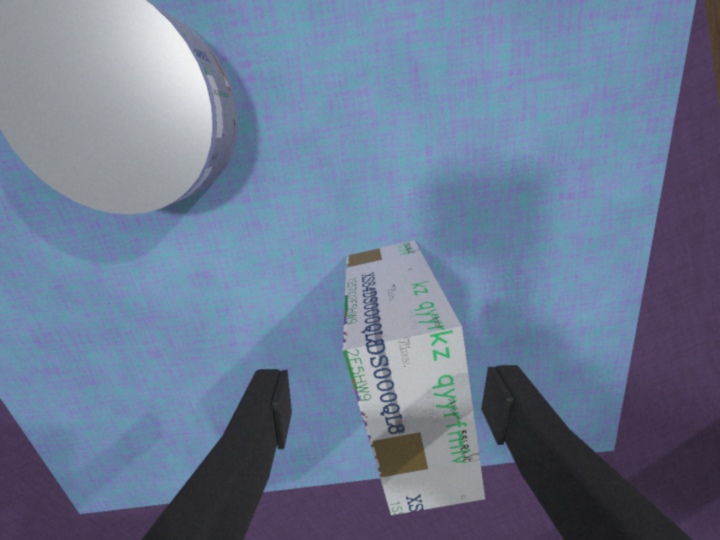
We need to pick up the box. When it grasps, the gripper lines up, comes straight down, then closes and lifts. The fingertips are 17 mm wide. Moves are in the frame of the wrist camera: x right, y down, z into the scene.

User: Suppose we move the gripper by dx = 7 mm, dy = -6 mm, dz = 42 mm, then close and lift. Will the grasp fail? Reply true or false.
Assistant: false

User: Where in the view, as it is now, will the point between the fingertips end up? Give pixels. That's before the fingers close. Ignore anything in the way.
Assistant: [396, 341]
